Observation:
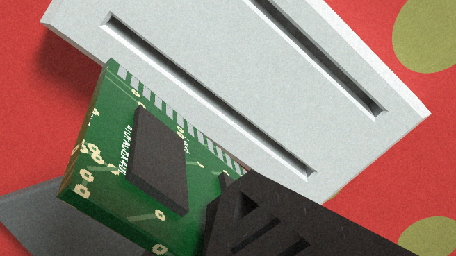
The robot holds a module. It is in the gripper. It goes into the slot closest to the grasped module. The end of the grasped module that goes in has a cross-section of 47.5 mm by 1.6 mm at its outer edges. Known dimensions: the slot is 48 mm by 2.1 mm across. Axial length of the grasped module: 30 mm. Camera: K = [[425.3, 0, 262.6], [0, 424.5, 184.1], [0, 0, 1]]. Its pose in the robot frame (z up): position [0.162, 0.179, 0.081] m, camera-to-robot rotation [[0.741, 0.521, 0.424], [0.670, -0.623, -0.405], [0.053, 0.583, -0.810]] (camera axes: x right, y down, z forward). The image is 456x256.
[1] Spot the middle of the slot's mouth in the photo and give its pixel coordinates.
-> x=222, y=108
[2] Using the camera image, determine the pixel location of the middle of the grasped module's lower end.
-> x=231, y=163
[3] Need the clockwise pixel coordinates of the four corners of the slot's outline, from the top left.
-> x=110, y=15, x=314, y=173, x=307, y=179, x=104, y=25
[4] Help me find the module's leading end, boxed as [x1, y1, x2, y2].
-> [106, 58, 318, 235]
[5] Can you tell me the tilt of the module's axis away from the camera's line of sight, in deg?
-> 32
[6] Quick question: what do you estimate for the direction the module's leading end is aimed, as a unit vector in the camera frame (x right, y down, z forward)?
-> [-0.18, -0.56, 0.81]
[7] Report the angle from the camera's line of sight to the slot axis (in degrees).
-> 26
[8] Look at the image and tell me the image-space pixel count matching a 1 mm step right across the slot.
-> 5.4
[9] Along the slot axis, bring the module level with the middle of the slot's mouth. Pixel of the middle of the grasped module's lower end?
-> x=231, y=120
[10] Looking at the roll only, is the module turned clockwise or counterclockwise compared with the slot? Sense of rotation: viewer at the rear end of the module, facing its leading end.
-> Clockwise
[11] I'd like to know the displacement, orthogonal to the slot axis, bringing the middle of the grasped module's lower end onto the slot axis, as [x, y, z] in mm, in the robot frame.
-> [-2.9, 0.7, 0.0]
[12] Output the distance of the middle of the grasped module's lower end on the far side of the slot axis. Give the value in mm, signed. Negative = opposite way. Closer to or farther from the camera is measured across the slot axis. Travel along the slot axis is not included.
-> 2
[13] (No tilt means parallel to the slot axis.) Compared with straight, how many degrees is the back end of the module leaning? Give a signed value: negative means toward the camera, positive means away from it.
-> -2°
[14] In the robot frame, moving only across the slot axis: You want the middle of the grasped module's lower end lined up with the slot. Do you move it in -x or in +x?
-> -x
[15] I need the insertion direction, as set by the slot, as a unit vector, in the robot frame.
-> [0.00, 0.00, -1.00]
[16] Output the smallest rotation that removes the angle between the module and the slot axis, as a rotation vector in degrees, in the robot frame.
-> [6, -5, 0]
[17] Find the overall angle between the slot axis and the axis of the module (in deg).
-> 8
